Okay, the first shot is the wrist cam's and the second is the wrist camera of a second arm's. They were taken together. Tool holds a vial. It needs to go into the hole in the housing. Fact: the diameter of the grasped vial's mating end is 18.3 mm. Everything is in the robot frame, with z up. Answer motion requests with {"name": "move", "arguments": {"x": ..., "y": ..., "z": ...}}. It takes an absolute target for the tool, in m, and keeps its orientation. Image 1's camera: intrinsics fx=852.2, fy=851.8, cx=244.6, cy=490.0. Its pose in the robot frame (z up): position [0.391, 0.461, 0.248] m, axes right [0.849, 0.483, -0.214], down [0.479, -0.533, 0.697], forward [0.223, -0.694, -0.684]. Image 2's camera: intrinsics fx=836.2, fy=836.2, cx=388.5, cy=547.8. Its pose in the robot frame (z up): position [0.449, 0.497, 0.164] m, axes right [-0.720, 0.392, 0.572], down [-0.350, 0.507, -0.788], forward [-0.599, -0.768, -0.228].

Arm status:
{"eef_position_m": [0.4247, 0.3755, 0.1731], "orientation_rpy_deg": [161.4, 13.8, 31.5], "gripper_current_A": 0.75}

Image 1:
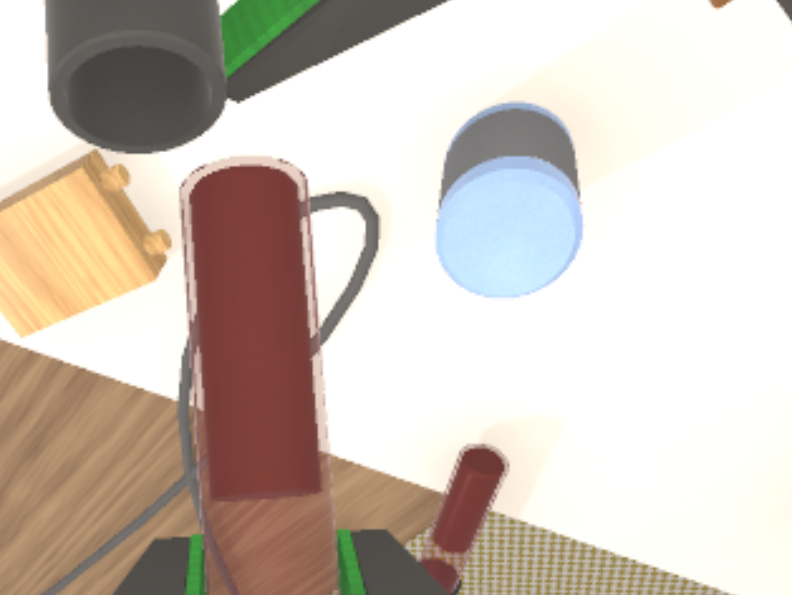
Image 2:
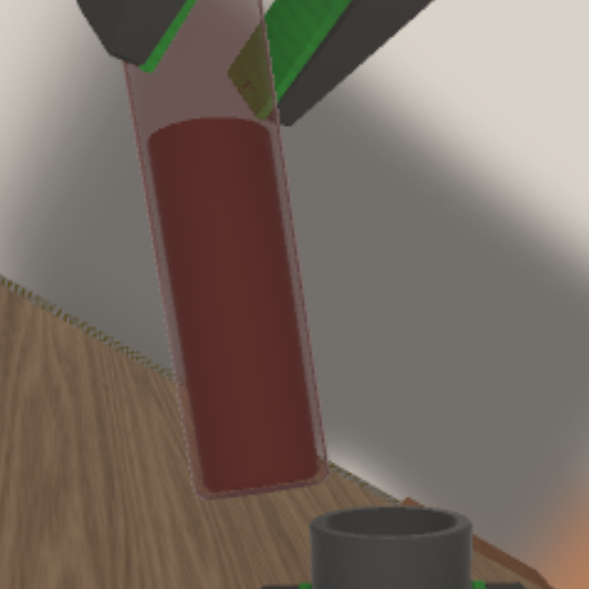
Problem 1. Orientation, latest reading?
[161.4, 13.8, 31.5]
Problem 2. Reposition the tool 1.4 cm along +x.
{"name": "move", "arguments": {"x": 0.4387, "y": 0.3755, "z": 0.1731}}
